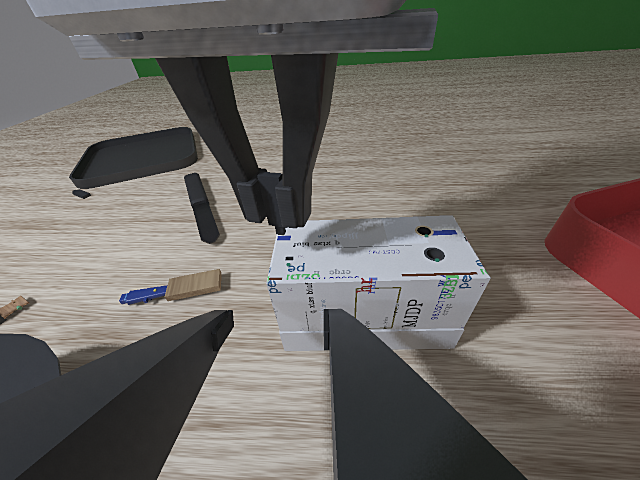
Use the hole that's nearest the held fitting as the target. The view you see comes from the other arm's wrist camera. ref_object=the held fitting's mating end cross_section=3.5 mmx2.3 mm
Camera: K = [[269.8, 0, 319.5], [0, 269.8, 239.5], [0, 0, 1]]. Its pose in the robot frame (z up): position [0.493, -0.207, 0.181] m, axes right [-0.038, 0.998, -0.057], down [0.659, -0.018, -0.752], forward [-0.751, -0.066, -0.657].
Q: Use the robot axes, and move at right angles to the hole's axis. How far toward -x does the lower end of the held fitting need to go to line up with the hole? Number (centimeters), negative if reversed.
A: +0.1
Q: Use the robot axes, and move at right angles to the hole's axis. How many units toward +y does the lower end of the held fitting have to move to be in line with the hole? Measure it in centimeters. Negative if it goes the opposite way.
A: +0.1
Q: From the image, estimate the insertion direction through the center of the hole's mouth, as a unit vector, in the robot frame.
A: [0.00, 0.00, -1.00]
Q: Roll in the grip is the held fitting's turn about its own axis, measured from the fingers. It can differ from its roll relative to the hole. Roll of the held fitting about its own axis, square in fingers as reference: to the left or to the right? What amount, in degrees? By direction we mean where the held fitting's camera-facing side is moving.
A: Unclear from this view: probably between 18° left and 27° right. I'd look again from closer, or from another side.
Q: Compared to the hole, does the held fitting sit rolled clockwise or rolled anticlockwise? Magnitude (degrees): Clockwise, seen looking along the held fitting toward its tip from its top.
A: Unclear from this view: somewhere between 52° clockwise and 8° clockwise. I'd look again from closer, or from another side.
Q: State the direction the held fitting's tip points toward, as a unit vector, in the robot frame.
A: [0.00, 0.00, -1.00]
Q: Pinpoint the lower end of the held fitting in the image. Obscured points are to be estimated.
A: [281, 233]
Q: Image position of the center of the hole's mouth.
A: [289, 258]
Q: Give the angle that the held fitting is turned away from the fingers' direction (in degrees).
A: 0
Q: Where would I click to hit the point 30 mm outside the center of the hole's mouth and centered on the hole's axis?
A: [279, 205]
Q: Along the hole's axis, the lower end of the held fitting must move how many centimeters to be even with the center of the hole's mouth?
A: 1.7 cm
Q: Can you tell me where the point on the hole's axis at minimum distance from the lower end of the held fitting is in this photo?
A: [284, 231]
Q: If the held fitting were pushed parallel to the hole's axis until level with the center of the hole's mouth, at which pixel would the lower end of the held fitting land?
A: [286, 260]
